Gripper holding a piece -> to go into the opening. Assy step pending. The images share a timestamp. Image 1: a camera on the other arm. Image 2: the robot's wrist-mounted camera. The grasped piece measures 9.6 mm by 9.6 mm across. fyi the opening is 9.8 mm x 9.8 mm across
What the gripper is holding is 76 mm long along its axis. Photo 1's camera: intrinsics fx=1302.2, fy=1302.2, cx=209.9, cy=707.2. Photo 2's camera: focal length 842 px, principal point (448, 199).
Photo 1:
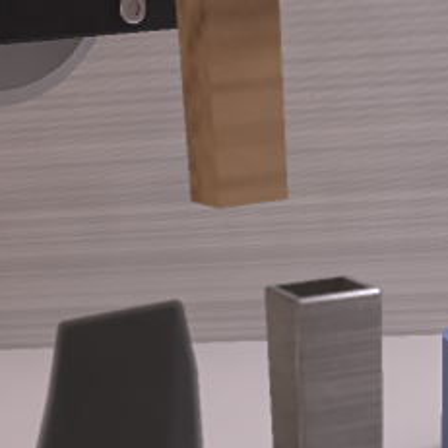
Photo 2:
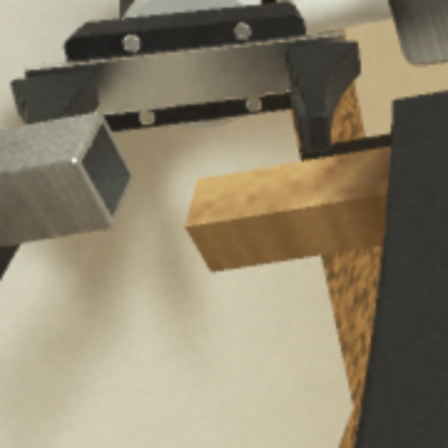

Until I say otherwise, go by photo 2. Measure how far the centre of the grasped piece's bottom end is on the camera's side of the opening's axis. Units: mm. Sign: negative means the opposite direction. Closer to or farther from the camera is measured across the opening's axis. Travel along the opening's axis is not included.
-2.2
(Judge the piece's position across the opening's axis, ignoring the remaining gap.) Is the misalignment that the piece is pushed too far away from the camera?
Yes
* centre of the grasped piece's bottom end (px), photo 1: (238, 200)
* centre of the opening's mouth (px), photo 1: (321, 287)
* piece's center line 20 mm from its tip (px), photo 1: (228, 27)
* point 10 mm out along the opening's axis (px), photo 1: (319, 207)
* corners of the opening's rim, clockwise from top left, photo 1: (274, 285), (341, 276), (370, 288), (300, 298)
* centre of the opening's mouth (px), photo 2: (107, 169)
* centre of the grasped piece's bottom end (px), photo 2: (203, 225)
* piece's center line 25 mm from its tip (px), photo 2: (374, 198)
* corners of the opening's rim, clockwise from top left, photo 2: (102, 121), (131, 175), (112, 217), (80, 162)
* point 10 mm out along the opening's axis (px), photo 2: (175, 157)
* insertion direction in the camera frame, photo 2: [-0.98, 0.16, 0.09]
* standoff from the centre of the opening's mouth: 11.4 mm
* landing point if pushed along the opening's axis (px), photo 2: (128, 238)
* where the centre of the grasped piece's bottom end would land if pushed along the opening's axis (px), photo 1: (244, 291)
